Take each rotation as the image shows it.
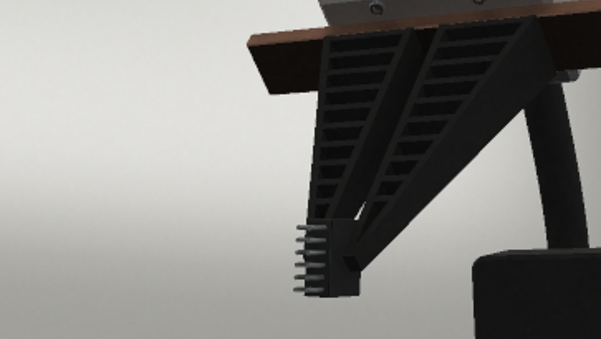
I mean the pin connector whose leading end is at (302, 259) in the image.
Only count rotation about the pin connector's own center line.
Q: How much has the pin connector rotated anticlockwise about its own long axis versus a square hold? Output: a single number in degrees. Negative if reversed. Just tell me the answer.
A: -4.3
